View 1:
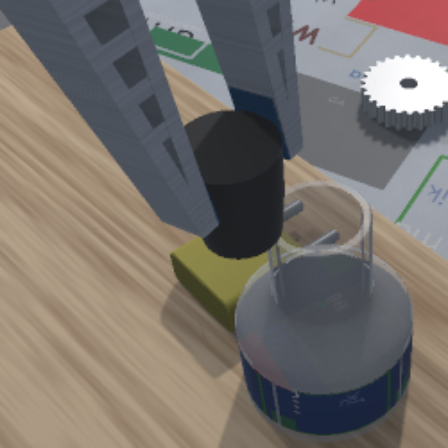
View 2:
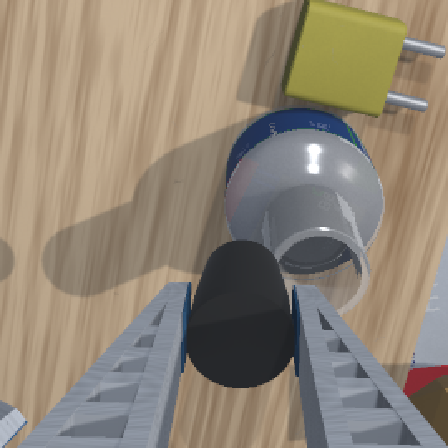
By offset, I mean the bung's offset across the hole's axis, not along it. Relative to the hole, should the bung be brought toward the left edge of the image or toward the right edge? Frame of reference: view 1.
It should be brought toward the right edge.
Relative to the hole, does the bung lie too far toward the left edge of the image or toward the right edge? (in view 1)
It lies too far toward the left edge.
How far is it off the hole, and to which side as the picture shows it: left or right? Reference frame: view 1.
18 mm to the left
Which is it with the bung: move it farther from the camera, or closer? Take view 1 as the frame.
Move it farther from the camera, 10 mm.
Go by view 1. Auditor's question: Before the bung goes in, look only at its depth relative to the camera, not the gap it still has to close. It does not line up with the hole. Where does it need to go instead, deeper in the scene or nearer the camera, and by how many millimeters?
Deeper in the scene, 10 mm
